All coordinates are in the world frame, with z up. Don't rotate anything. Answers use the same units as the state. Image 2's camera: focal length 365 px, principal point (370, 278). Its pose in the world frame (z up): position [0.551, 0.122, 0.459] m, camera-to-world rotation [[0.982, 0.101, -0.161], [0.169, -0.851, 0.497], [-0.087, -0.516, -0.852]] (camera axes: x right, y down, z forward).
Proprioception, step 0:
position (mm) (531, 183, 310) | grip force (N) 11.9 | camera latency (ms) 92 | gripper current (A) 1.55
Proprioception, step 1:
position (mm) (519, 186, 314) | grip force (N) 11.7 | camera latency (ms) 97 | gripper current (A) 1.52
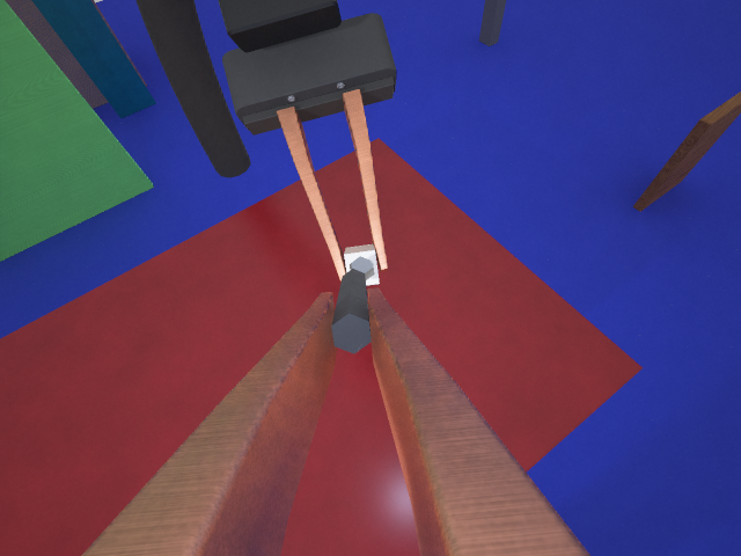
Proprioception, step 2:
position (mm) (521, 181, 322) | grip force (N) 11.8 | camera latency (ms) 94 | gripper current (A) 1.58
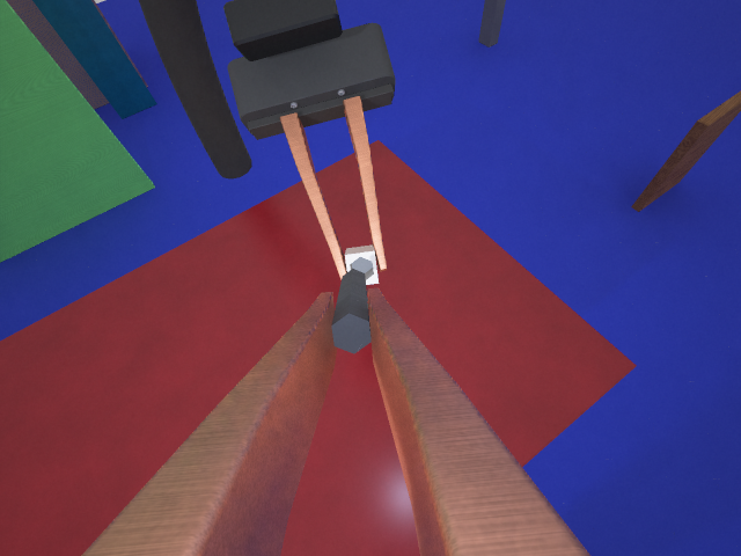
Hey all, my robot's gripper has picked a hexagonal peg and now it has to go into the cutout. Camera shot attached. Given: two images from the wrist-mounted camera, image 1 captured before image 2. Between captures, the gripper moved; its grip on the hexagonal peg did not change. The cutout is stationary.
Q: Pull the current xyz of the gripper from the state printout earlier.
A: (521, 181, 322)
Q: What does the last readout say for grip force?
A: 11.8 N
